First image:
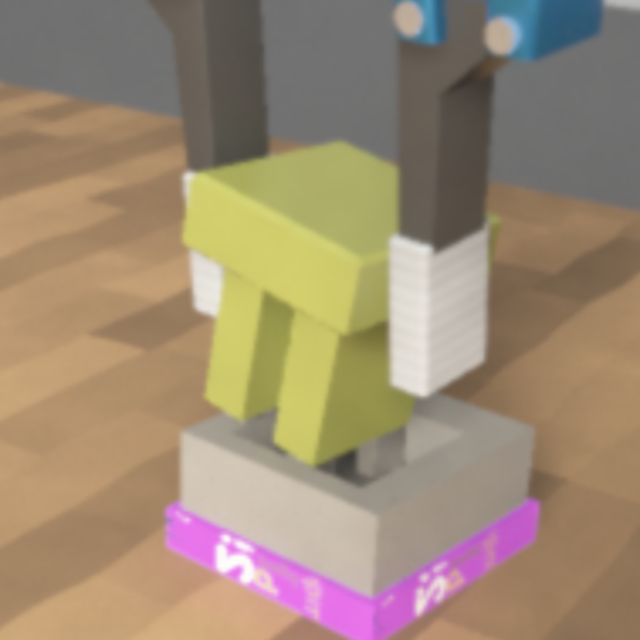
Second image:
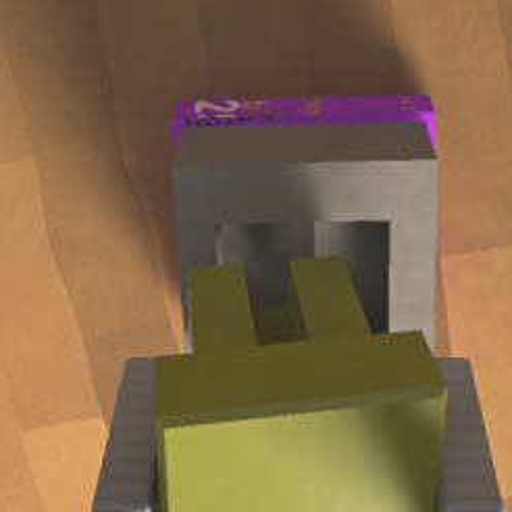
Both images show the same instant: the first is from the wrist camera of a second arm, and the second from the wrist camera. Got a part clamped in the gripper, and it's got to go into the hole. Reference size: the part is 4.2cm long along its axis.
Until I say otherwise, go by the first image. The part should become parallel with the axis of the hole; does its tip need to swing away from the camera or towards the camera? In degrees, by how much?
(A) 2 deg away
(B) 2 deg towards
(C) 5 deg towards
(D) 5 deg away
C
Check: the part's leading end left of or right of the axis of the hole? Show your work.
Tip at (307, 416), hole at (348, 432)
Gap along the axis ≈ 2.2 mm
Pushed straight in, it lands at (306, 427)
Its miss has a component of 42.0 px left
Scale that way ≈ 5.62 px/mm
Offset = 42.0 / 5.62 = 7.5 mm
Answer: left
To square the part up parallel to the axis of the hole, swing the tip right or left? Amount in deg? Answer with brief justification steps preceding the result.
Tip at (307, 416)
30 mm back along its center line: (336, 263)
If it were straight, that would be at (313, 254)
The difference has a component of 23.2 px right
At about 5.97 px/mm, that's 23.2 / 5.97 = 3.9 mm
Its tail end leans asin(3.9 / 30) = 7° that way, so its tip points left
Answer: right, 7 deg
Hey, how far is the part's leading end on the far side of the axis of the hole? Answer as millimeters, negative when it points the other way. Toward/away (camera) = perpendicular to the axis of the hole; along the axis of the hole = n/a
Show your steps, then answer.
The first image: tip at (307, 416), hole at (348, 432)
The second image: tip at (265, 323), hole at (304, 297)
Let g be the gap along the axis, d the offset away from the first image's camera, and s the offset to the right in the first image
s ≈ -7.5 mm
In the first image it looks 2.6 mm out along the axis: 0.9 g + 0.43 d + 0.01 s = 2.6
In the second image it looks 4.2 mm out along the axis: 0.57 g - 0.63 d - 0.53 s = 4.2
Solving: g = 2.2 mm, d = 1.6 mm
Answer: 1.6
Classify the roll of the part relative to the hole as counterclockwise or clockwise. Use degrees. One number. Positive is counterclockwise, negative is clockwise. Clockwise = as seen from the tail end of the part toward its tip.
-2
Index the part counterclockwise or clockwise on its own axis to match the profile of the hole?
counterclockwise
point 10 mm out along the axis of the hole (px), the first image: (351, 381)
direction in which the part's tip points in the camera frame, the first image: [-0.17, 0.83, 0.53]
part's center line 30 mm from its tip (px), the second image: (291, 453)
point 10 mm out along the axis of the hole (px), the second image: (304, 334)
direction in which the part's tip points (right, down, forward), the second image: [-0.16, -0.29, 0.95]
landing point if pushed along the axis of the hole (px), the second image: (265, 316)
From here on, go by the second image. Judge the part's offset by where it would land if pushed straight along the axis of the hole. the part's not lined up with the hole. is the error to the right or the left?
to the left
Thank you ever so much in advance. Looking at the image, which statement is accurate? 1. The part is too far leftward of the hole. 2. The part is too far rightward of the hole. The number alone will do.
1
